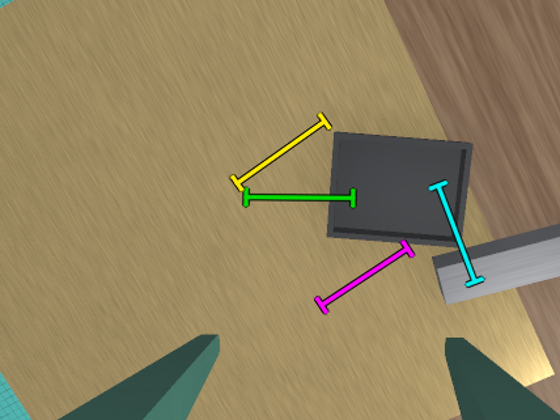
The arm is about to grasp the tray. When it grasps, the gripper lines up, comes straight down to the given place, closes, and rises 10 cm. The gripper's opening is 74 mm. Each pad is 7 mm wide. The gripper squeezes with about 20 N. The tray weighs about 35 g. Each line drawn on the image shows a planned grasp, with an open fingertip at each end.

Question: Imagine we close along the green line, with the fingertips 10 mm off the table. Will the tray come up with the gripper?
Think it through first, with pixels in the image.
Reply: Open fingertips: (246, 197) and (353, 198)
Way in: clear.
The fingers overlap it by 9 mm from their tips.
Width at the pads: 4 mm
Once gripped, the pads press on it head-on.
Weight: about 35 g
Center of mass: (397, 188), 45 mm horizontally from the middle of where it's gripped
The pads can hold that.
Answer: Yes
